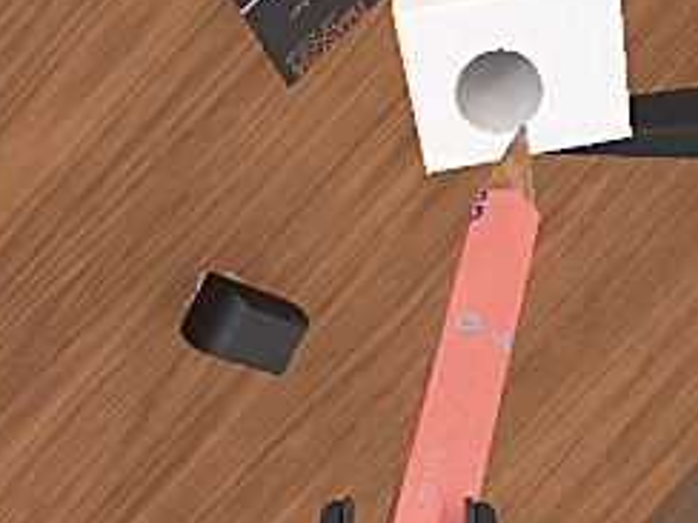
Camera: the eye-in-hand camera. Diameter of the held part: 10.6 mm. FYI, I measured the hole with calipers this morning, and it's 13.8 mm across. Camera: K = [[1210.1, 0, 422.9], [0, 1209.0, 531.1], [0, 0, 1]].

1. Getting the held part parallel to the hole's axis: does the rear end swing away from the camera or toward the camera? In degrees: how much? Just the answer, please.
11 deg toward
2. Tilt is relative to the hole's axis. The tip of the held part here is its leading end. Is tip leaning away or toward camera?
toward
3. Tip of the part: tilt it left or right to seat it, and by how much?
Left by 14°
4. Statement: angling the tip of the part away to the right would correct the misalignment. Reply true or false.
false
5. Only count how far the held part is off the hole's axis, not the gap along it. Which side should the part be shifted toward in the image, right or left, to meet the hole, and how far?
Left, 3.2 mm
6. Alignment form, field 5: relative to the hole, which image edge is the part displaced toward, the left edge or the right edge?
Right edge
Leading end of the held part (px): [524, 127]
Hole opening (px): [498, 92]
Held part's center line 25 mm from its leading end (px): [494, 249]
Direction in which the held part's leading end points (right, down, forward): [0.20, -0.84, 0.50]
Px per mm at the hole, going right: 6.5
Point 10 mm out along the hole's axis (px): [502, 123]
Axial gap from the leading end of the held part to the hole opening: 0.0116 m
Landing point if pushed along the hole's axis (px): [519, 91]
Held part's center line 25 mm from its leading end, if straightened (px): [535, 217]
